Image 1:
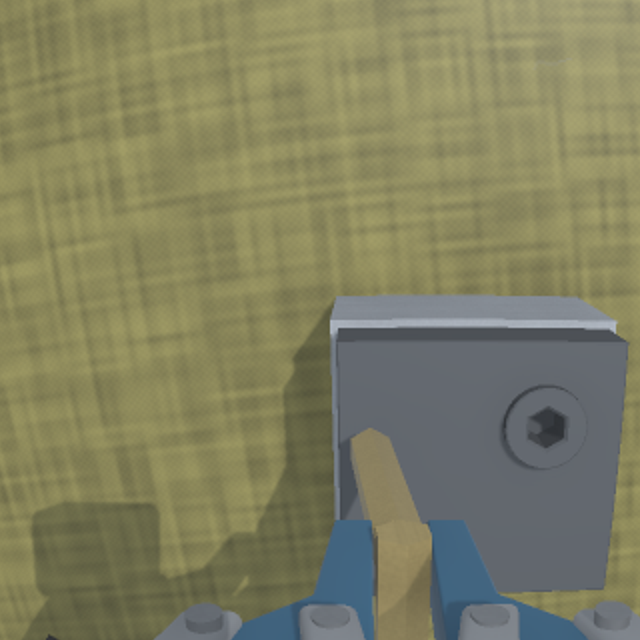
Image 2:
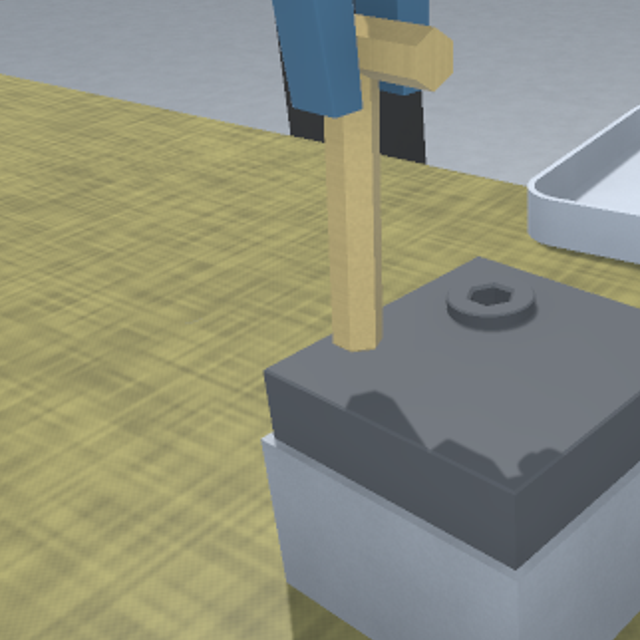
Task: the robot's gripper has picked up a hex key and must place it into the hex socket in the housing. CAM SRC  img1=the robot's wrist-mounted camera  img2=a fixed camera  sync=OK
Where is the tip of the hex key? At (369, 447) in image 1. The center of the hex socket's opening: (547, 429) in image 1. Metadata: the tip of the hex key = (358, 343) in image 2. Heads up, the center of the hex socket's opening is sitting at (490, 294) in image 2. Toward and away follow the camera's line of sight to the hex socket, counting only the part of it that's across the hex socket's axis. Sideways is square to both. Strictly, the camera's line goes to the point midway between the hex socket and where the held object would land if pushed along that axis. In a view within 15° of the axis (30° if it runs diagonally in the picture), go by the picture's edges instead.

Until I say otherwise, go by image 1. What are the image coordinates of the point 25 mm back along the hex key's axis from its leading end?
(383, 493)
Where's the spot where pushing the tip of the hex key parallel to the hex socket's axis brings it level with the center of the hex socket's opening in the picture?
(369, 437)
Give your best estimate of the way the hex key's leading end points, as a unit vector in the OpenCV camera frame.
[-0.09, -0.34, 0.94]
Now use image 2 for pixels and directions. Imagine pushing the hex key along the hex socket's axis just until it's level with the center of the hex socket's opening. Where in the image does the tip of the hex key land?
(361, 373)
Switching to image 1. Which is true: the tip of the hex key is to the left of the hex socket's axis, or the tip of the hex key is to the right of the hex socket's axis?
left
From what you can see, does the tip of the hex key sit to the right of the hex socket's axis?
no
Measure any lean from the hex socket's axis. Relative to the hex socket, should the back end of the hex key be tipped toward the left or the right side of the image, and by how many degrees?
Toward the left side, 5 degrees
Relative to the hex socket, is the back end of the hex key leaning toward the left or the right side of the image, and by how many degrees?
Toward the right side, 5 degrees
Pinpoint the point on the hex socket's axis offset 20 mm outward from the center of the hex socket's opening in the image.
(568, 461)
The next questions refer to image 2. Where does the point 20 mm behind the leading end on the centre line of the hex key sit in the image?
(355, 236)
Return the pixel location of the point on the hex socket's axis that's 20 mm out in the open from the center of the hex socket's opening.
(488, 203)
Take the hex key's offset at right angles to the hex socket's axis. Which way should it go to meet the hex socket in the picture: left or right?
Right
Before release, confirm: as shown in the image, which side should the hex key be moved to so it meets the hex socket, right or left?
Right
